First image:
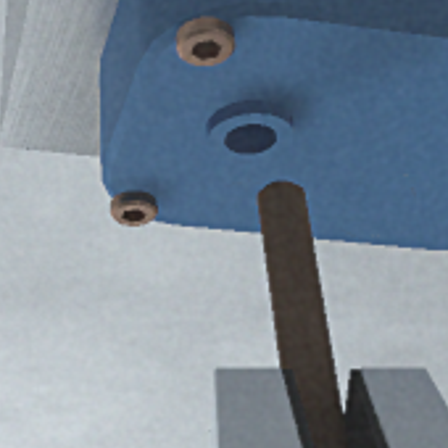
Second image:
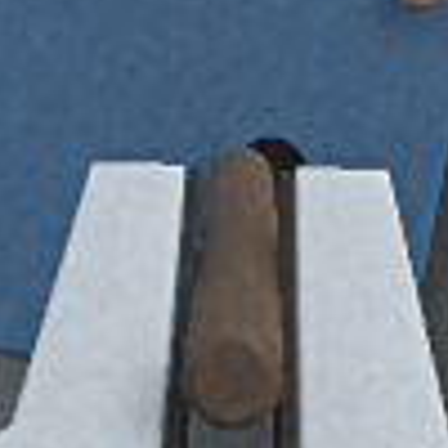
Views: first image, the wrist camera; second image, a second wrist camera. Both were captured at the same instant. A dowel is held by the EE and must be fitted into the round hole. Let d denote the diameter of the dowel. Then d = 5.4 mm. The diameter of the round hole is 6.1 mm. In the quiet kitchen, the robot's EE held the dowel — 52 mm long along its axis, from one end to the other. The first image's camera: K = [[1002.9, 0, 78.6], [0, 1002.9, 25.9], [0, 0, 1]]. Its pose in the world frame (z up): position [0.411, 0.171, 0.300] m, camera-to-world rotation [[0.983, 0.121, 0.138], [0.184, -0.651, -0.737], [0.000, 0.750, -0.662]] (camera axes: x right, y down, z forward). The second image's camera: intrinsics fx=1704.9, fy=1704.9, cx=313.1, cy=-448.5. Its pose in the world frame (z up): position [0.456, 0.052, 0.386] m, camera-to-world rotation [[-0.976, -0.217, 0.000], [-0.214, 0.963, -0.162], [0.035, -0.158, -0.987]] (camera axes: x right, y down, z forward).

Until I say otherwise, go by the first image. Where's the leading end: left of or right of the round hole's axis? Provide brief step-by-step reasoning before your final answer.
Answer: Leading end at (279, 189), round hole at (250, 139)
Gap along the axis ≈ 6.4 mm
Pushed straight in, it lands at (272, 142)
Its miss has a component of 21.4 px right
Scale that way ≈ 8.72 px/mm
Offset = 21.4 / 8.72 = 2.5 mm
So: Right
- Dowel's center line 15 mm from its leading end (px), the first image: (299, 315)
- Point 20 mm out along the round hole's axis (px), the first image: (272, 299)
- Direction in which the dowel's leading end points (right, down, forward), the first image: [0.00, -0.75, 0.66]
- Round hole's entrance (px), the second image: (271, 172)
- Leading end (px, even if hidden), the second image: (240, 179)
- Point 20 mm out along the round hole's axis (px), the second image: (273, 227)
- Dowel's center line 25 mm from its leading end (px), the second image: (237, 255)
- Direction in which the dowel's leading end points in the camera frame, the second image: [-0.04, 0.16, 0.99]
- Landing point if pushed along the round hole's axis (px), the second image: (240, 164)
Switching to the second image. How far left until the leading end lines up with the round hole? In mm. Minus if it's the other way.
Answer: -2.6
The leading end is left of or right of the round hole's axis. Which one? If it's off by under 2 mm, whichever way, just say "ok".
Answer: Left
